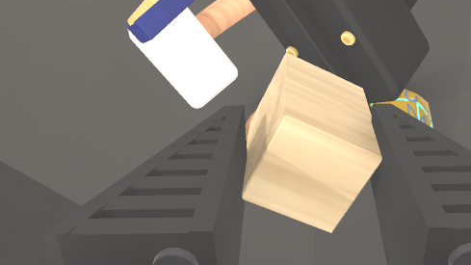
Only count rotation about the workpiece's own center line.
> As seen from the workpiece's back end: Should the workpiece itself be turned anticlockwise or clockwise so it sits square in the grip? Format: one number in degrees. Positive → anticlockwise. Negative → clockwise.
27

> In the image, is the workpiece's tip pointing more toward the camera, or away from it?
away

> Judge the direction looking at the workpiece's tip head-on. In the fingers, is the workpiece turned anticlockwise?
yes

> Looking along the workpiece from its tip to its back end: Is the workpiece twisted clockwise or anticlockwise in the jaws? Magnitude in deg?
anticlockwise, 27°

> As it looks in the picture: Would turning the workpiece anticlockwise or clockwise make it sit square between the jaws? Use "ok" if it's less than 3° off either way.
anticlockwise
